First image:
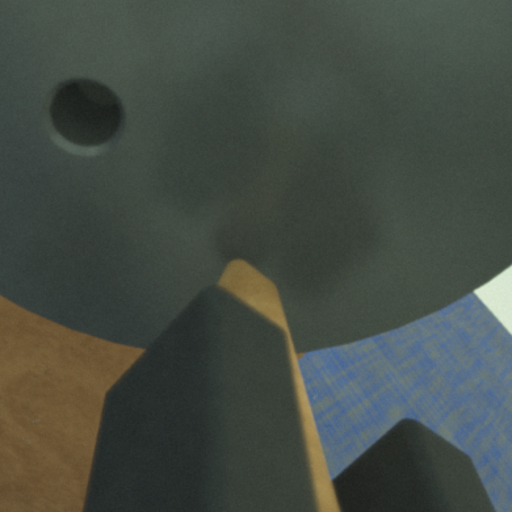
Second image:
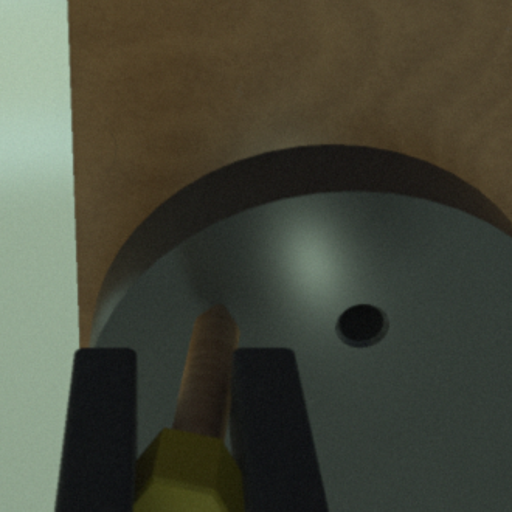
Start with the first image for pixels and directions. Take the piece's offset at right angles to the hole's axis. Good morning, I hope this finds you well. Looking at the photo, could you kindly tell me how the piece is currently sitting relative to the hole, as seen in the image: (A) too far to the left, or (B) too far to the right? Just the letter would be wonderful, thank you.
B
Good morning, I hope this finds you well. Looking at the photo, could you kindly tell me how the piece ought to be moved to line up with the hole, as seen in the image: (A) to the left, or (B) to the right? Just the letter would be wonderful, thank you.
A
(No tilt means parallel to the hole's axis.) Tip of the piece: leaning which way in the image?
Left
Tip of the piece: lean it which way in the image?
Right
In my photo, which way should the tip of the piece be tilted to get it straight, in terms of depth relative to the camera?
Away from the camera
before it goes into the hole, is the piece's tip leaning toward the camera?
yes
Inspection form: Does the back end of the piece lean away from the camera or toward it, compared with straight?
The back end leans 6° away from the camera.
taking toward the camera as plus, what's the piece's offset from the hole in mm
-16.7 mm
